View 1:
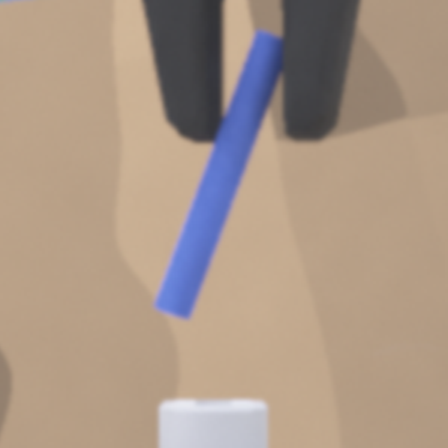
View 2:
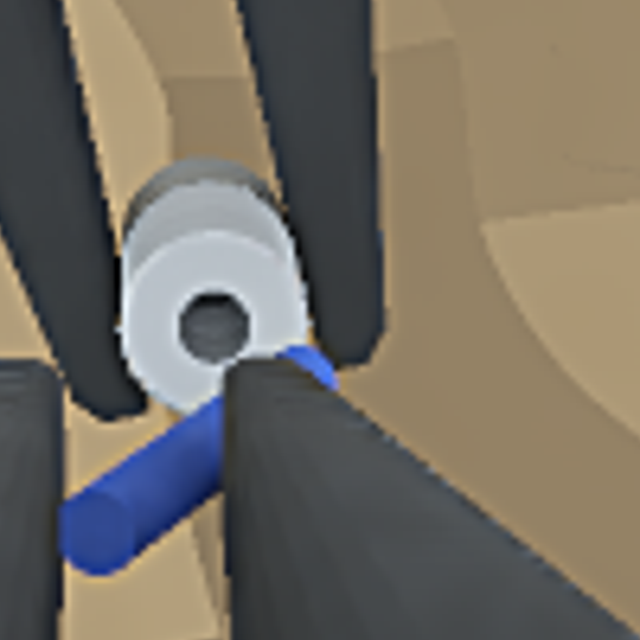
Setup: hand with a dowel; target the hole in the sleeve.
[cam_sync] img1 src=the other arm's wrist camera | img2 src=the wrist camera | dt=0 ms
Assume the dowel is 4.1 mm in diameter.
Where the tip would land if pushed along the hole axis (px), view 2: (292, 338)
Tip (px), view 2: (301, 381)
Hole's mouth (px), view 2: (214, 327)
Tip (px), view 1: (171, 312)
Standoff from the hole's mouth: 9.5 mm
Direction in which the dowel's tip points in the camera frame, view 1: [-0.35, 0.94, -0.02]
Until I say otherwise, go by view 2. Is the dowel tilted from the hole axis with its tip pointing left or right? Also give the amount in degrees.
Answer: Right, 21°
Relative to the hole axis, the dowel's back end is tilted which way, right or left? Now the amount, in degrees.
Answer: Left, 21°
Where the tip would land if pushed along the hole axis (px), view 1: (171, 402)
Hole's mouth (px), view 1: (213, 403)
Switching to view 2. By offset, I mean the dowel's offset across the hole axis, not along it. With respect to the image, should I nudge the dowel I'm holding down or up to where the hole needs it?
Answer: up
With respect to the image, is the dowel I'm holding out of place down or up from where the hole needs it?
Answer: down
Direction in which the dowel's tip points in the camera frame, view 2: [0.37, 0.02, 0.93]
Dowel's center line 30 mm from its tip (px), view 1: (268, 52)
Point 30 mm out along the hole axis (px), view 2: (230, 477)
